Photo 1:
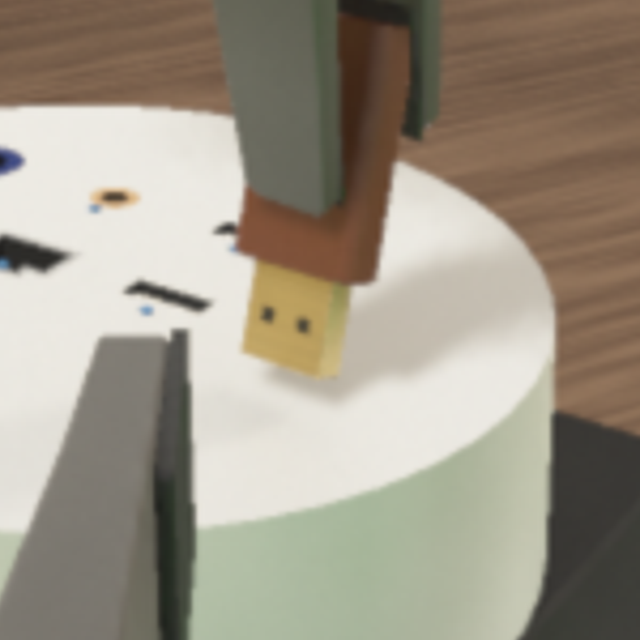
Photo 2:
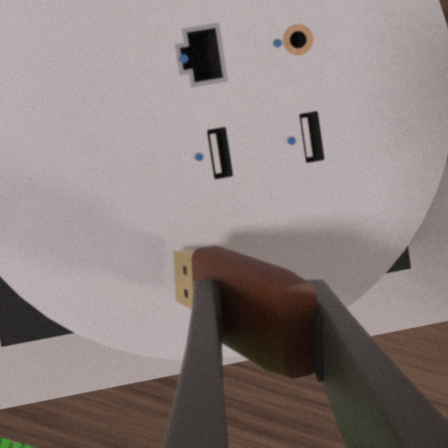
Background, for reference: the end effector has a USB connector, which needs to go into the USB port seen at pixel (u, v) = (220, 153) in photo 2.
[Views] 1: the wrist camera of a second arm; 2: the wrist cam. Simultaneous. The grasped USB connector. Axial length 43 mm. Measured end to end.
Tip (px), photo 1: [288, 365]
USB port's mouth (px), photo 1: [168, 297]
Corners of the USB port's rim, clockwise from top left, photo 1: [120, 292], [139, 279], [216, 302], [197, 315]
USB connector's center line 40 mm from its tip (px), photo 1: [340, 43]
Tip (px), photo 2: [182, 274]
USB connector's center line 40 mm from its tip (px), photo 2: [288, 324]
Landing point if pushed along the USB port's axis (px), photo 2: [179, 269]
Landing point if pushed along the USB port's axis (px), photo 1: [288, 394]
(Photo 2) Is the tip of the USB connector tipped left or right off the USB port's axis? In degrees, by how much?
Left, 17.9°
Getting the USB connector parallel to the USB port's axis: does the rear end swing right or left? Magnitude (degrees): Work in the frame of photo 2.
Left, 17.9°
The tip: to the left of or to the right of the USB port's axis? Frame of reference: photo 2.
Left
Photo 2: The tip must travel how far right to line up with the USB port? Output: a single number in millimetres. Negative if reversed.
+9.6
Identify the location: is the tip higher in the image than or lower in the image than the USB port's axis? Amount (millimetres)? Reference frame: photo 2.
Lower, 28.4 mm
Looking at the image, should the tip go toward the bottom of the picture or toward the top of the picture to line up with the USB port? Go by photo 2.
Up
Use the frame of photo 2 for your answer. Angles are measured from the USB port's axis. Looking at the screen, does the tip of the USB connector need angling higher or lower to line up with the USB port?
Higher
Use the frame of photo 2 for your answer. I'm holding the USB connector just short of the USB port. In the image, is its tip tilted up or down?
Down
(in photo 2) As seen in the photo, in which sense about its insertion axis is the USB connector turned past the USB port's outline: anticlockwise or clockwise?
clockwise
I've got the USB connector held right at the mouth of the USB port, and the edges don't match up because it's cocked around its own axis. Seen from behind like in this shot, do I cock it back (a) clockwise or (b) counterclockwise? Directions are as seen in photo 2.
b
